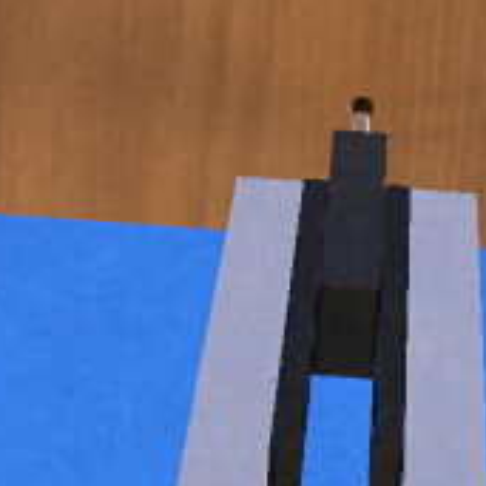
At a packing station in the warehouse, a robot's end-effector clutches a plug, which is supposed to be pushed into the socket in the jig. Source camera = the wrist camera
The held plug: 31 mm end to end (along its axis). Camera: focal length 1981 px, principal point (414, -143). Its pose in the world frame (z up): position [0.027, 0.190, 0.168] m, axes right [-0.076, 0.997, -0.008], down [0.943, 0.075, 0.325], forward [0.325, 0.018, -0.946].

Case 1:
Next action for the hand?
It's lined up and straight, so slide it straight in.

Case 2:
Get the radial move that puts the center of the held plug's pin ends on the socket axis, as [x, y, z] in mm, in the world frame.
[0.0, 0.0, 0.0]

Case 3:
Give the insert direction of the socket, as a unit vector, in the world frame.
[0.00, 0.00, -1.00]

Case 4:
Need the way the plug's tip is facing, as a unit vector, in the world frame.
[0.00, 0.00, -1.00]

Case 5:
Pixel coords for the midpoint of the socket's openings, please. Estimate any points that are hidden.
(360, 126)

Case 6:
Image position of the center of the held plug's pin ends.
(360, 137)

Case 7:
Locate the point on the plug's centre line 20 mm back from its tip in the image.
(351, 255)

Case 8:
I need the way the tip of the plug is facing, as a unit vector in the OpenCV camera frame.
[0.01, -0.32, 0.95]

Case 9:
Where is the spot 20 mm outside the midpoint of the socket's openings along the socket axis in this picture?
(351, 241)

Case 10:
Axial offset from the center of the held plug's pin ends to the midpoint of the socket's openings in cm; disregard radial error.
0.22 cm

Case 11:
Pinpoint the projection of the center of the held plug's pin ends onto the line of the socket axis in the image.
(359, 137)

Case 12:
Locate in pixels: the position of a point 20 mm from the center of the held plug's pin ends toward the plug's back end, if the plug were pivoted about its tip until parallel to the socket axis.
(351, 255)

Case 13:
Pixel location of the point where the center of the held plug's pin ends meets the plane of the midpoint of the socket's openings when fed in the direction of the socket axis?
(360, 126)
